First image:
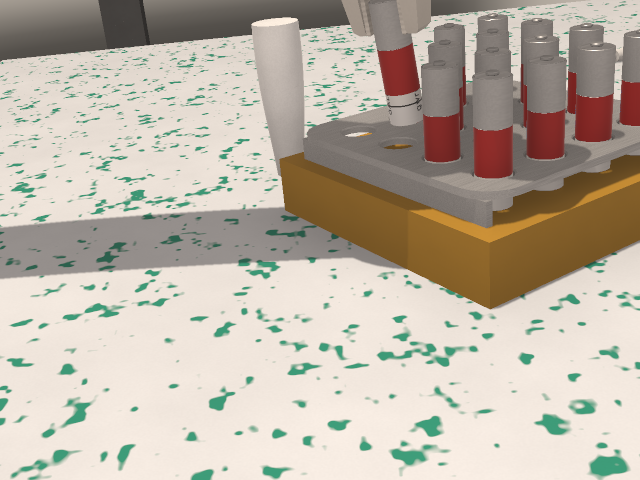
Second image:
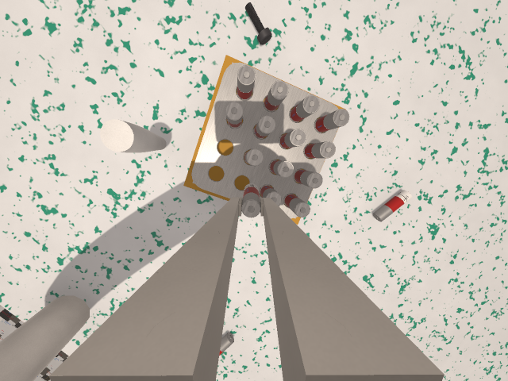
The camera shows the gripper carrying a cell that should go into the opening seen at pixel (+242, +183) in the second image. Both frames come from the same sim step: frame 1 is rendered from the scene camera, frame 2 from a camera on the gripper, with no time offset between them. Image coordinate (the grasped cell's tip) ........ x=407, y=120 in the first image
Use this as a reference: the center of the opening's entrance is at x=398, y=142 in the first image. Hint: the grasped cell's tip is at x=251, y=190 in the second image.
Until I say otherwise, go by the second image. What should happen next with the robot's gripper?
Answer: Tilt the cell's rear end 4.4° right and 5.9° toward the top of the picture, pivoting on its tip. Move the cell 8.7 mm left and 5.6 mm toward the top of the picture. Then guide it straight in.
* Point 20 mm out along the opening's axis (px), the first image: x=395, y=96
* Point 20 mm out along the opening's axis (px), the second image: x=242, y=186
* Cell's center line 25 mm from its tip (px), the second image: x=251, y=198
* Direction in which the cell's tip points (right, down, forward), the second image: [-0.01, -0.27, 0.96]
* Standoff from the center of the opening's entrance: 12.3 mm
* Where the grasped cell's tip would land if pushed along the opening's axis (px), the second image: x=250, y=188
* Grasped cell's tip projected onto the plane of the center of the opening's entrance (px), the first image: x=409, y=148
